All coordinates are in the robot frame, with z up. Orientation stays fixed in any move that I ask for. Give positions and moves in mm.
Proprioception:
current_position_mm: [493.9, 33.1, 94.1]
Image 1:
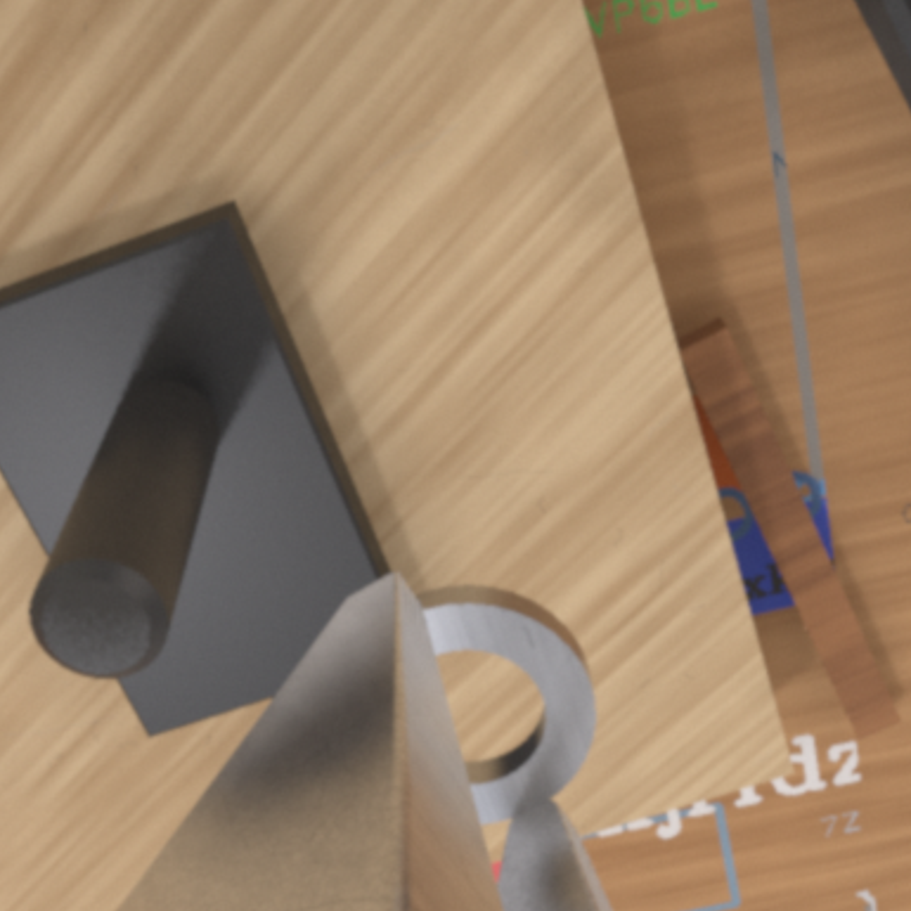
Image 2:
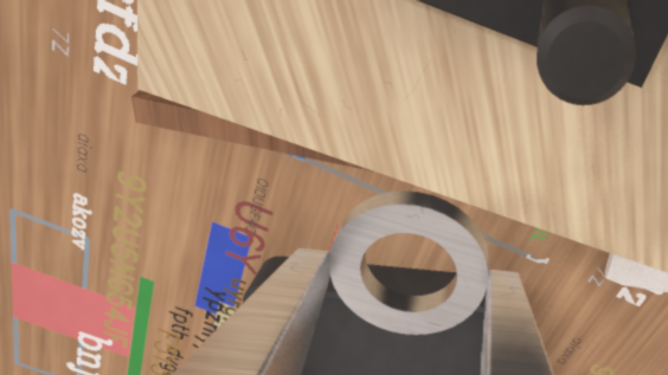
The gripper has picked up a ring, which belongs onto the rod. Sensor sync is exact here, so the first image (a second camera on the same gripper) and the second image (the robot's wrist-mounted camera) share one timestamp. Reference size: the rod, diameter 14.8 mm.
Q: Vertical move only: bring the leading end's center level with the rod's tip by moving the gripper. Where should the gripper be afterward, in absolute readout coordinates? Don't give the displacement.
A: [493.9, 33.1, 82.8]
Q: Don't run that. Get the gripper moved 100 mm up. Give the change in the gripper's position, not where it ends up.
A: [0.0, 0.0, 100.0]
